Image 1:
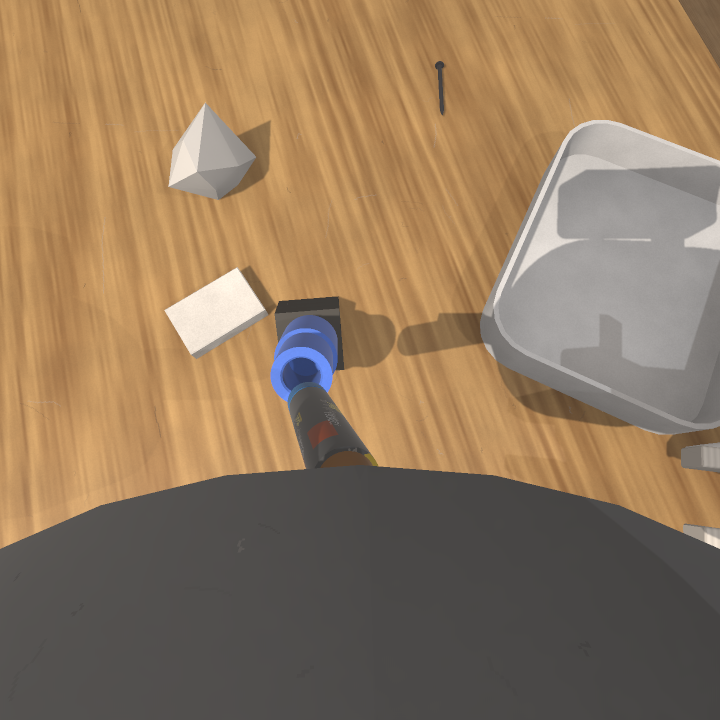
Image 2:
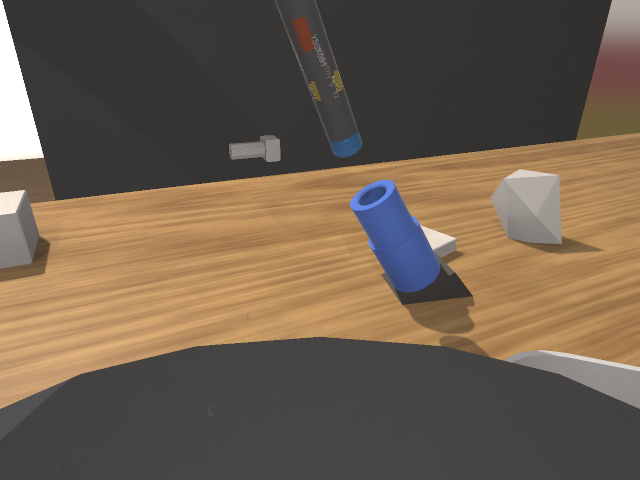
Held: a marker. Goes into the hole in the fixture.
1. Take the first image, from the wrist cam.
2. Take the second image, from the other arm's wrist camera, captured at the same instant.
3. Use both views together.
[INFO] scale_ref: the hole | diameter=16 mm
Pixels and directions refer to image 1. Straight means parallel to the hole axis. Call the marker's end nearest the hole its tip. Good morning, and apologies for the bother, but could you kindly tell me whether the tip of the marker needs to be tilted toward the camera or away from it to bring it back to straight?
Toward
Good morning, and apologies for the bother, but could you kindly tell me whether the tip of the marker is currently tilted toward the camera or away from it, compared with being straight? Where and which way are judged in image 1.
Away
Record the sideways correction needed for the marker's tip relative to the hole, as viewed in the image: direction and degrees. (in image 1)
Right, 8.2°
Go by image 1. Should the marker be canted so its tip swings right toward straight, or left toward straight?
Right
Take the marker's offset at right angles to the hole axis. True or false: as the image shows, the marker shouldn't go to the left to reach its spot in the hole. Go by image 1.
False
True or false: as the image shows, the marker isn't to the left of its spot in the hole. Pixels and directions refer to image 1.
True
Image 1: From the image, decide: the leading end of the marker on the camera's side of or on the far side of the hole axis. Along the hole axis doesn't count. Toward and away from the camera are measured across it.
Camera's side
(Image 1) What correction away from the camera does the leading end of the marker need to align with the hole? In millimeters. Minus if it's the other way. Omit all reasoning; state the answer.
+1.5
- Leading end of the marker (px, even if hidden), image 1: [308, 401]
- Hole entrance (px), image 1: [301, 376]
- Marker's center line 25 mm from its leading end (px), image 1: [317, 420]
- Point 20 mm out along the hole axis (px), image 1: [297, 393]
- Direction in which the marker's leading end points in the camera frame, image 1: [-0.22, -0.14, 0.97]
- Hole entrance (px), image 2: [371, 194]
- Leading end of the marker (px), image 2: [348, 149]
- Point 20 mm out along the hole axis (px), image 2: [354, 163]
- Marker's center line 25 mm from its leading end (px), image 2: [331, 102]
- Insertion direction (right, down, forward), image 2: [0.49, 0.73, 0.47]
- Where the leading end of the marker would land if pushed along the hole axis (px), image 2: [375, 197]
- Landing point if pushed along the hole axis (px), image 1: [312, 375]
